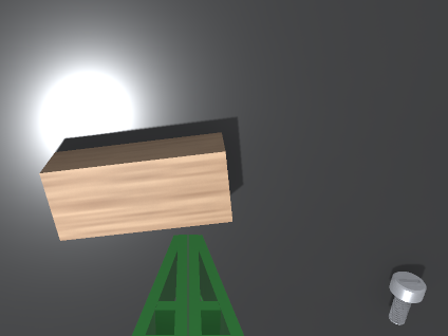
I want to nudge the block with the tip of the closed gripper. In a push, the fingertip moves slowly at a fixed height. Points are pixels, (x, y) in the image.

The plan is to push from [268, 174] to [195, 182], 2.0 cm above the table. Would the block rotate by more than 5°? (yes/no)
no
